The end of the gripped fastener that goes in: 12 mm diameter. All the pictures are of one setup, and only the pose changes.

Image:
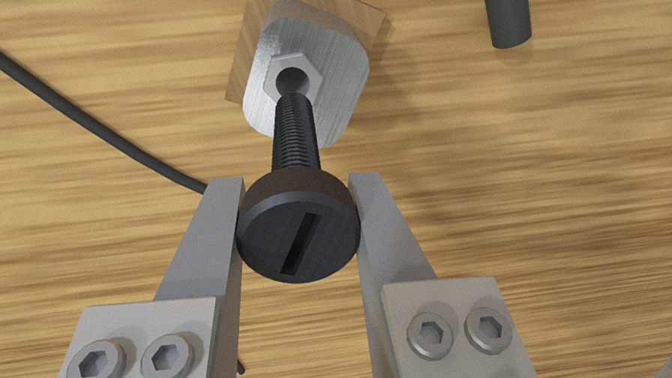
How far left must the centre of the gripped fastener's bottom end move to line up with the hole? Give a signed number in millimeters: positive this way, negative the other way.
0
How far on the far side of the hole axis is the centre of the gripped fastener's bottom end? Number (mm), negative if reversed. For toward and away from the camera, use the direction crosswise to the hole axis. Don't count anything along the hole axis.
0
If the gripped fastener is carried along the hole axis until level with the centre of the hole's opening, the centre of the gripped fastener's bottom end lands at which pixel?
(292, 84)

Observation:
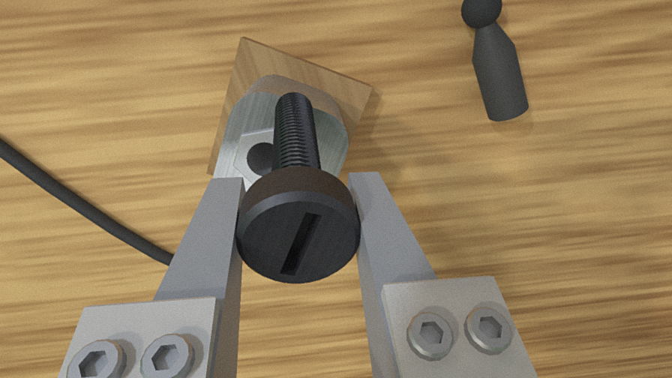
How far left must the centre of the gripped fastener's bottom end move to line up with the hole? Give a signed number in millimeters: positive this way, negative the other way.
+5
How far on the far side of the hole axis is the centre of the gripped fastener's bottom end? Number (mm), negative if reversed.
-21
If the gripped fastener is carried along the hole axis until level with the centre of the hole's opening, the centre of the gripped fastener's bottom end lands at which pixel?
(294, 106)

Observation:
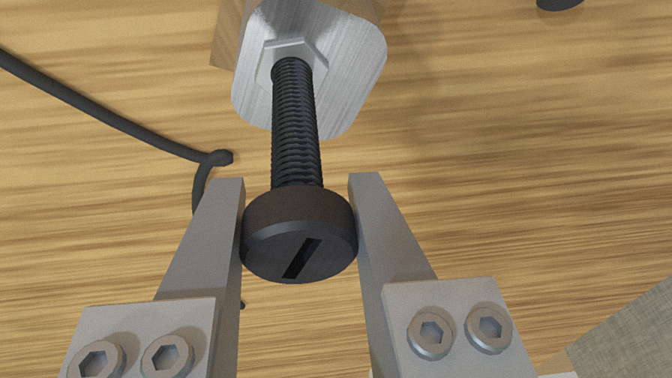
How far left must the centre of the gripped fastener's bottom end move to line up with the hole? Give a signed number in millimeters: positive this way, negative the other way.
0
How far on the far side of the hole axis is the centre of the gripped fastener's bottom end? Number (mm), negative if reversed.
0
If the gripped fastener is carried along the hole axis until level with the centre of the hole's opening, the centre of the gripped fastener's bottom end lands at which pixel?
(292, 75)

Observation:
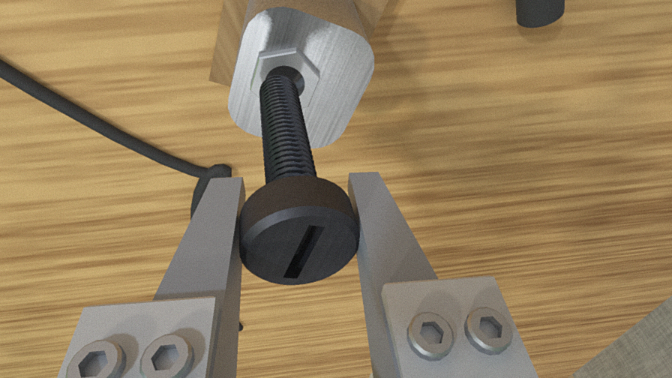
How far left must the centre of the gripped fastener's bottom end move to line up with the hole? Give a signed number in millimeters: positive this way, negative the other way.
-2
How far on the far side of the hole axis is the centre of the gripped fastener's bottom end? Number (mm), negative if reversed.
0
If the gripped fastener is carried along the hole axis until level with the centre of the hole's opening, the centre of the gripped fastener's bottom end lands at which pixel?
(278, 83)

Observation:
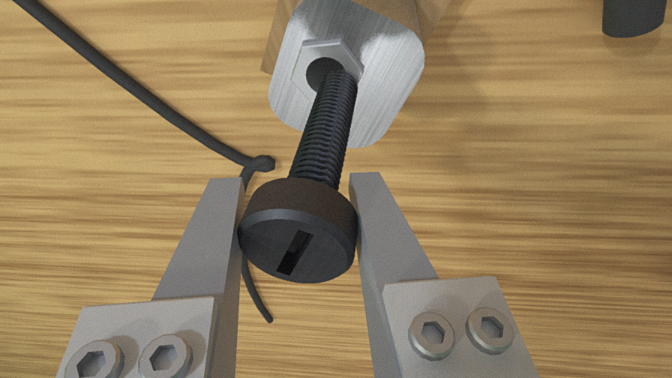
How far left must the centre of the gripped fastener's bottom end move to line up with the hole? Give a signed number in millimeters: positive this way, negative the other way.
+5
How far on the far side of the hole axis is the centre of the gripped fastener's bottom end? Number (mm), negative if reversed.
+2
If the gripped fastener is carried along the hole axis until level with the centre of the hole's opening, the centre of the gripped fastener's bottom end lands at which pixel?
(339, 85)
